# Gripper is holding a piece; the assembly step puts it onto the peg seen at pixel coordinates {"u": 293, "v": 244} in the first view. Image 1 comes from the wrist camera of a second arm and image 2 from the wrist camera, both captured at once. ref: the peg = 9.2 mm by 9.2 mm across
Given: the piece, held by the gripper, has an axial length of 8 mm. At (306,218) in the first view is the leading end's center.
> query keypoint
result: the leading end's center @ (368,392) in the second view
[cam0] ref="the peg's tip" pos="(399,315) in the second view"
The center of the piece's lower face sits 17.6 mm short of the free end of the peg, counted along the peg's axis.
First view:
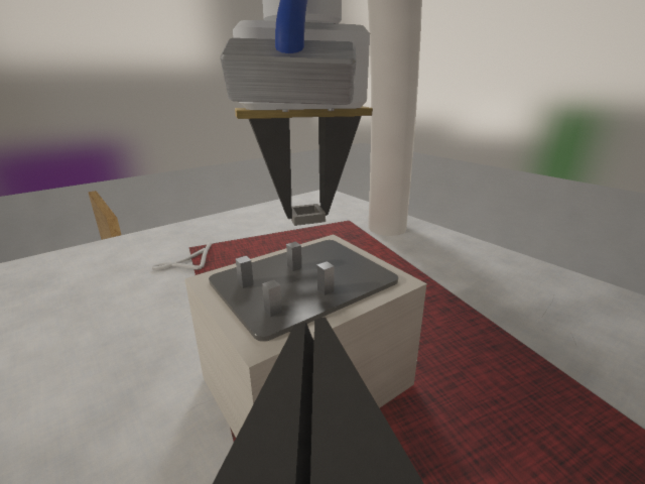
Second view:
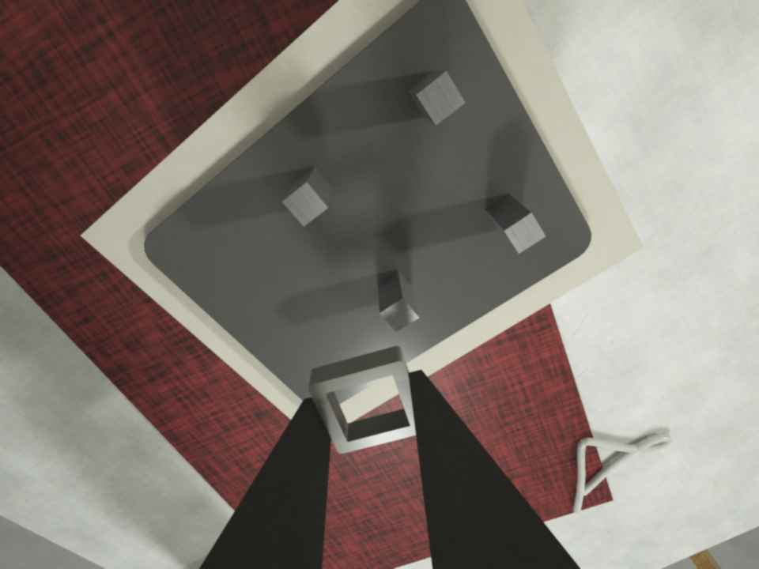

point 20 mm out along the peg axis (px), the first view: (292,222)
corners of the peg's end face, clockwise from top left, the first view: (286,244), (295,241), (301,245), (291,248)
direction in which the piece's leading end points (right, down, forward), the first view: [0.02, 0.91, 0.41]
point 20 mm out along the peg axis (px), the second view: (404,351)
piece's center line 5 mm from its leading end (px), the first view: (306,213)
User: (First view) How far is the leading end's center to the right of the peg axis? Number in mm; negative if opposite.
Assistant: 11.8
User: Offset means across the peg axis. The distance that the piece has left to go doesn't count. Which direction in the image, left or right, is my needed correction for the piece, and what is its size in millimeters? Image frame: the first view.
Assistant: Left, 11.8 mm
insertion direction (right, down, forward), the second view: [-0.03, -0.44, 0.90]
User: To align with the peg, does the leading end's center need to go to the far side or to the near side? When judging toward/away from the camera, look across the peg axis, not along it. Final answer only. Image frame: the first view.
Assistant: near side
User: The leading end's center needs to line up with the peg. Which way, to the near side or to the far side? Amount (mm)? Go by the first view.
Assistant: 15.2 mm to the near side
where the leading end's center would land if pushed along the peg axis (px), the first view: (307,237)
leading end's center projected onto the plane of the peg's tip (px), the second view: (367,357)
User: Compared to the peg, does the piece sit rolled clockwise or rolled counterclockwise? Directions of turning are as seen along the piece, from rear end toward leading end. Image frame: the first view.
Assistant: clockwise
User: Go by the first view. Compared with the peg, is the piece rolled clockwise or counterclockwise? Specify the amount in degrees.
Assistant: 20.2° clockwise
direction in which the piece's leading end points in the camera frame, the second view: [-0.05, -0.44, 0.90]
